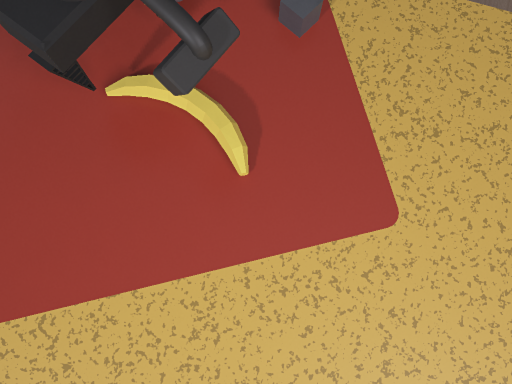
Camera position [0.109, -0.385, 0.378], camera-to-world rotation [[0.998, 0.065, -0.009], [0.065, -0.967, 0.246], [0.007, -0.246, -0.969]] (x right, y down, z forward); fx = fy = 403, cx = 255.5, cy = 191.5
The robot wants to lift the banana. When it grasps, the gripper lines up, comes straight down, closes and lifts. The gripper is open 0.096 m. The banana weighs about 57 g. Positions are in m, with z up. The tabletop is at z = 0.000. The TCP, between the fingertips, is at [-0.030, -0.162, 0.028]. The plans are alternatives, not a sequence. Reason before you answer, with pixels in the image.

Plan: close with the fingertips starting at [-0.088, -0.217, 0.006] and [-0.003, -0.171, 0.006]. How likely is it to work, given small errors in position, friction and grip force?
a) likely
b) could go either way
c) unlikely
Open fingertips: [68, 108] and [158, 73]
Their height above the table: 0.006 m
Way in: clear.
The fingers overlap it by 0.014 m from their tips.
They only catch its edge, so the first finger pushes it aside.
Answer: c

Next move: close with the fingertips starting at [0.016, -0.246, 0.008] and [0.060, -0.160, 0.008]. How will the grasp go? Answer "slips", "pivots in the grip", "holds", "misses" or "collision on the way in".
Open fingertips: [167, 141] and [220, 66]
Their height above the table: 0.008 m
Way in: clear.
The fingers overlap it by 0.015 m from their tips.
Width at the pads: 0.026 m
Once gripped, the pads press on it head-on.
Weight: about 57 g
Center of mass: [188, 107], 0.009 m horizontally from the middle of where it's gripped
The pads can hold that.
Answer: holds
